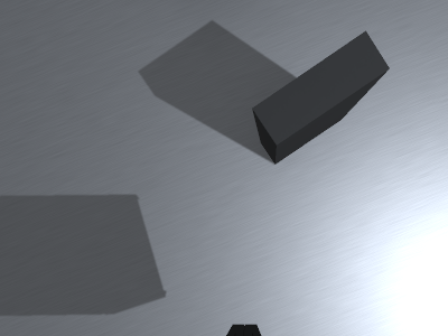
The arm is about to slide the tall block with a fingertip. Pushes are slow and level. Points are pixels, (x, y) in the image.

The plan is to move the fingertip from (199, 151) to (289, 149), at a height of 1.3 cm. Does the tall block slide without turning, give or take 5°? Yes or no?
No
